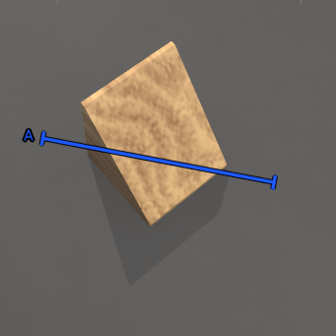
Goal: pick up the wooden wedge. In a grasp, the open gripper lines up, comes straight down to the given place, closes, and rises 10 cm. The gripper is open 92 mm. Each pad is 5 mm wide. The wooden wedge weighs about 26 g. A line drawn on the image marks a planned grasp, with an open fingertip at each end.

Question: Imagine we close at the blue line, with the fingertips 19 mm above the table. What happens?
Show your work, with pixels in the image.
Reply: Open fingertips: [42, 138] and [274, 182]
Way in: clear.
The fingers overlap it by 21 mm from their tips.
They meet a corner or a slope.
That's too steep for friction to hold.
Answer: It slips out of the fingers as they lift.
